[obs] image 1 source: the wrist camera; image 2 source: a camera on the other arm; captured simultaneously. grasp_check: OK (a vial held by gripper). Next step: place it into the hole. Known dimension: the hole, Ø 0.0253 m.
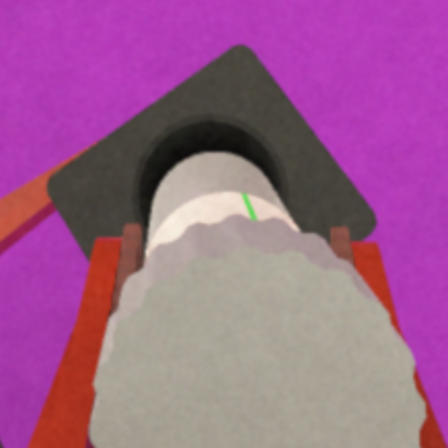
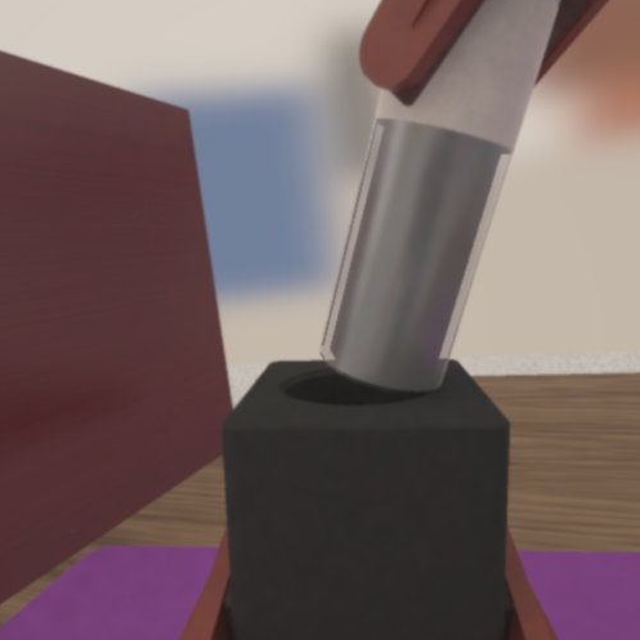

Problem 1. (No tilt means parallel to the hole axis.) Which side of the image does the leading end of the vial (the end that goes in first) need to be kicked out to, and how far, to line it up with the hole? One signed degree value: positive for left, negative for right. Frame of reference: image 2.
-14.9°
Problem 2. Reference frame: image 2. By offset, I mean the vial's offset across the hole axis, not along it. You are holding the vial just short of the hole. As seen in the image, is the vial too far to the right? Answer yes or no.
Yes
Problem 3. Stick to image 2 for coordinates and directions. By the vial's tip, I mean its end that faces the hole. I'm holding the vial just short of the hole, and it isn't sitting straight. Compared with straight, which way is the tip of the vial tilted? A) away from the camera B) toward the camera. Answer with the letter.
A
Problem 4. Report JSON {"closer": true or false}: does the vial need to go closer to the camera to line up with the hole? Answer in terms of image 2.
{"closer": false}
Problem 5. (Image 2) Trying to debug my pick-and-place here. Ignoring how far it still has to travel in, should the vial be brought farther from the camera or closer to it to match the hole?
Farther
